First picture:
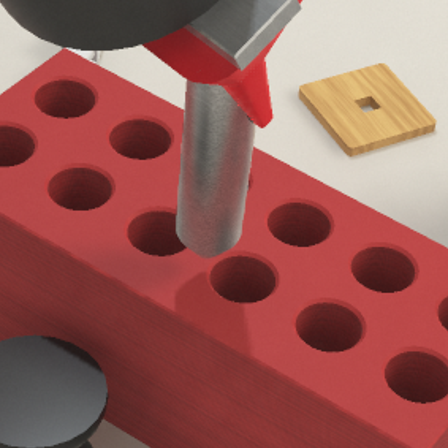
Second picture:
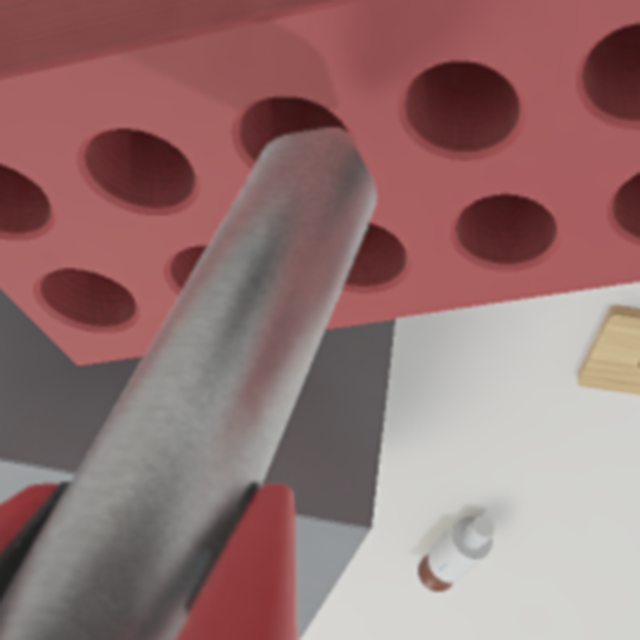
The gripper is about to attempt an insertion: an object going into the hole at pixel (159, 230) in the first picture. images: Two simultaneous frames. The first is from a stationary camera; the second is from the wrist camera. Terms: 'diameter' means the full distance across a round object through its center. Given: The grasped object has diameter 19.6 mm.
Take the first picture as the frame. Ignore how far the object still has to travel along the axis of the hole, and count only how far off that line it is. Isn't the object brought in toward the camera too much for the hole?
Yes
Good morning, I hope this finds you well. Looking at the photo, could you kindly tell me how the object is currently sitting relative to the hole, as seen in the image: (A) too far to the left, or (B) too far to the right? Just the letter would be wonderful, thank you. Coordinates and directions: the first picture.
B
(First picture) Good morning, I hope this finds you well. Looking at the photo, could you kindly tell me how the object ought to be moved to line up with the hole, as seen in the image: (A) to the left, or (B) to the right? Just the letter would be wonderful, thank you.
A
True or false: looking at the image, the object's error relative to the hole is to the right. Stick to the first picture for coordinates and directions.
True
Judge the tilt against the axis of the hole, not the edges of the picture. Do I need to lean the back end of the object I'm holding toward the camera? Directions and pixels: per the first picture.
No.
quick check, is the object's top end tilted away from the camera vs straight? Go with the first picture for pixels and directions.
no
